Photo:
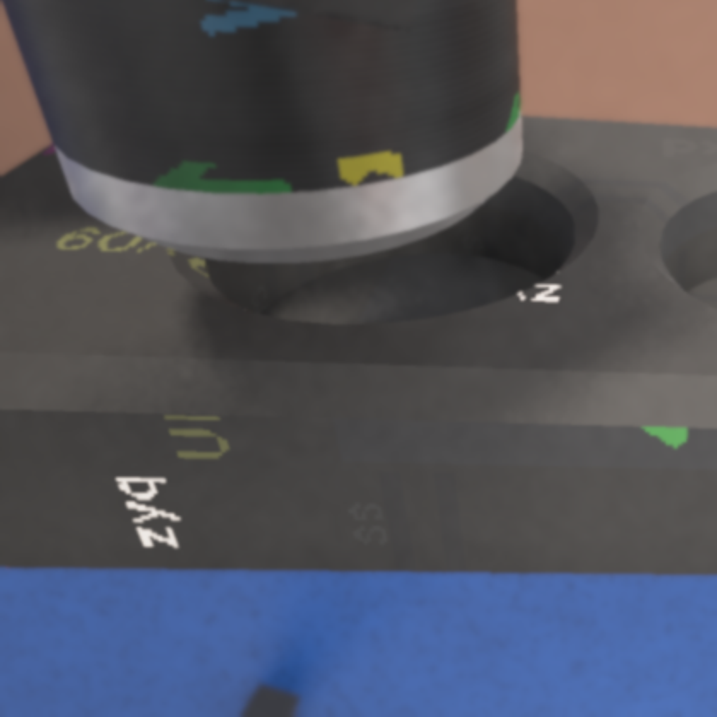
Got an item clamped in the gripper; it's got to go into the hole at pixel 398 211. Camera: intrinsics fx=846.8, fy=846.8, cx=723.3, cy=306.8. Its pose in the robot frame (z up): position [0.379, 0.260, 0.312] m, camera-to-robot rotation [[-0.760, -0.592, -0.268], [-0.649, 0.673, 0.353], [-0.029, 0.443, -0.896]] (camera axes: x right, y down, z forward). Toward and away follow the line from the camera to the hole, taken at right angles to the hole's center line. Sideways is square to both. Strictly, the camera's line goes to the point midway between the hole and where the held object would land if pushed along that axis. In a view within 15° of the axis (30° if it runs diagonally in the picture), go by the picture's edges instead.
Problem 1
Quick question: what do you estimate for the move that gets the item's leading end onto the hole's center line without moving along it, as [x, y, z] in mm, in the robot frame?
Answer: [2.2, -0.5, -14.7]
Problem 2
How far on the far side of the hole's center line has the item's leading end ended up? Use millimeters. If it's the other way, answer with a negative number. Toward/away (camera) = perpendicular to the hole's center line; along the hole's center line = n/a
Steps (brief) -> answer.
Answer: Leading end at [320, 179], hole at [398, 211]
Gap along the axis ≈ 9.9 mm
Pushed straight in, it lands at [344, 307]
Its miss has a component of 88.0 px closer to the camera
Scale that way ≈ 6.28 px/mm
Offset = 88.0 / 6.28 = 14.0 mm
=> -14.0
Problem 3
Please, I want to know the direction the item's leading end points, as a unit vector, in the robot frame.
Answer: [-0.57, 0.81, -0.11]
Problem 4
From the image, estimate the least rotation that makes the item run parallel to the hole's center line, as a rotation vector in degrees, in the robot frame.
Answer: [0, 0, 0]
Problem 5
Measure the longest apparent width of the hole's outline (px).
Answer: 378 px
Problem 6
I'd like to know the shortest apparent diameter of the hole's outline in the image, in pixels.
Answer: 162 px
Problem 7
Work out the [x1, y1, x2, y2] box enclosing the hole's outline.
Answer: [198, 143, 575, 307]
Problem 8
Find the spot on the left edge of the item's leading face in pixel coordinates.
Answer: [123, 194]
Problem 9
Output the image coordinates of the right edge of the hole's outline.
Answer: [570, 194]
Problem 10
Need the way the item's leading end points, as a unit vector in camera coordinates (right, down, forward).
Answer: [-0.09, 0.84, 0.54]
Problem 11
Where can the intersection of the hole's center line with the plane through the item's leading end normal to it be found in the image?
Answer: [383, 99]
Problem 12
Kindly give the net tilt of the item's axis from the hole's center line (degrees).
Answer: 0 degrees
